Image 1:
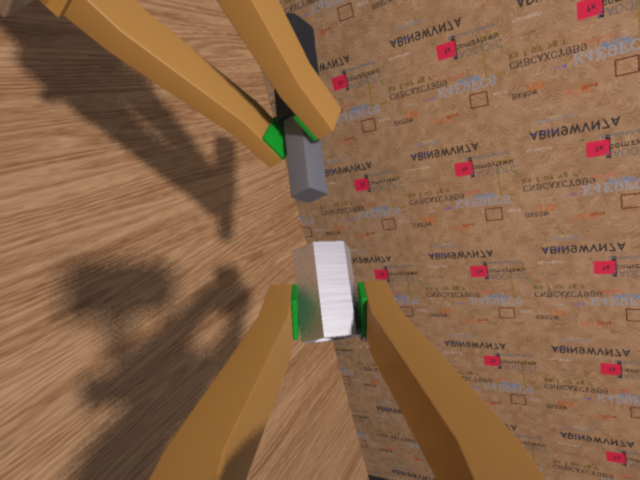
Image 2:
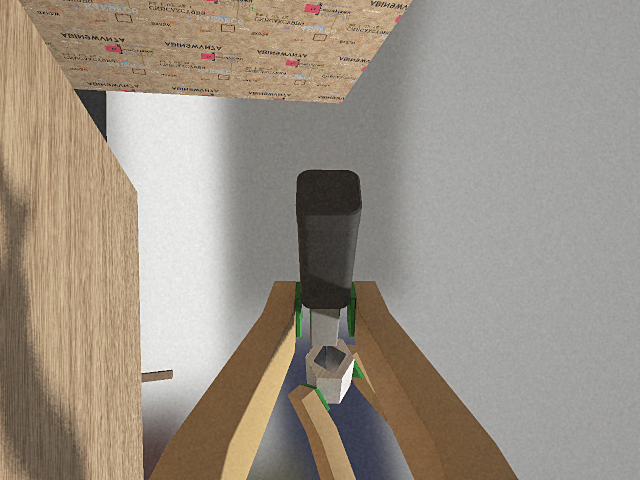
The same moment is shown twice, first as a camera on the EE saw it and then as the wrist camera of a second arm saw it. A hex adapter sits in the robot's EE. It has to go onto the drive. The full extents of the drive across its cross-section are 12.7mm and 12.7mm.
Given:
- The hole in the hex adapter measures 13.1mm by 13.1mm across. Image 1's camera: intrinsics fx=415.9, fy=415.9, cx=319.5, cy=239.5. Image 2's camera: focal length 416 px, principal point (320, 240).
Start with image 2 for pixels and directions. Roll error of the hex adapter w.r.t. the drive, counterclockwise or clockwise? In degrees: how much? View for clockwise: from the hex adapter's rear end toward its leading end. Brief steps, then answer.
Across its leading end, its midline runs from (311, 347) to (348, 368)
Matched to the drive, that would run from (308, 357) to (351, 357)
So it's rolled about 33° counterclockwise
So: 33 degrees counterclockwise

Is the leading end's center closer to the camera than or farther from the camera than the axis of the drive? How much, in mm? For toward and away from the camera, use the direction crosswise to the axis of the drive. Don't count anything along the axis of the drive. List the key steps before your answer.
Image 2: leading end at (329, 357), drive at (323, 333)
Image 1: leading end at (321, 249), drive at (309, 195)
Let g be the gap along the axis, d the offset away from image 2's camera, and s the offset to the right in image 2
s ≈ 3.8 mm
In image 2 it looks 12.4 mm out along the axis: 0.44 g - 0.9 d + 0.02 s = 12.4
In image 1 it looks 23.8 mm out along the axis: 0.92 g + 0.28 d - 0.28 s = 23.8
Solving: g = 27.2 mm, d = -0.4 mm
So: 0.4 mm closer
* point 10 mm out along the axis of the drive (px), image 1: (311, 215)
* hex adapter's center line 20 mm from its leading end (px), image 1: (326, 294)
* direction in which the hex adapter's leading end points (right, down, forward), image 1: [-0.12, -0.94, 0.31]
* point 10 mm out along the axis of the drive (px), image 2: (323, 342)
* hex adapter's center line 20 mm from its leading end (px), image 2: (329, 372)
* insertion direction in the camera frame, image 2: [0.01, -0.63, -0.78]
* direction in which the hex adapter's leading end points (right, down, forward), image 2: [0.00, -0.63, -0.78]
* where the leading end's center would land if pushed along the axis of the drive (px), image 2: (331, 334)
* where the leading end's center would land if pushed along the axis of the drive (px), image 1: (314, 192)
